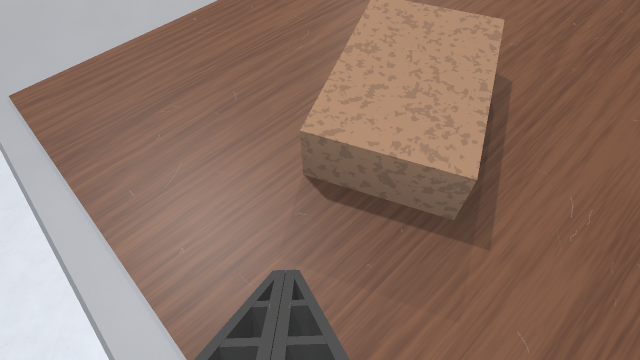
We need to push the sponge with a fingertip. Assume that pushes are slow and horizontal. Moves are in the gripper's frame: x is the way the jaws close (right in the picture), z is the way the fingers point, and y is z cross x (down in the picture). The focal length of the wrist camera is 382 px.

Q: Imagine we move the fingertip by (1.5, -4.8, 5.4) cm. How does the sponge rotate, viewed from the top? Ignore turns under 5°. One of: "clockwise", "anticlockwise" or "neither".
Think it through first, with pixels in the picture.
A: The push goes from (286, 282) to (325, 114).
In the picture, it goes mostly up.
The center of mass is at (408, 93). Projected to the push's height, it's at (409, 89).
The push's line passes left of the center of mass.
Pushing up, left of the center of mass, turns it clockwise.
Answer: clockwise
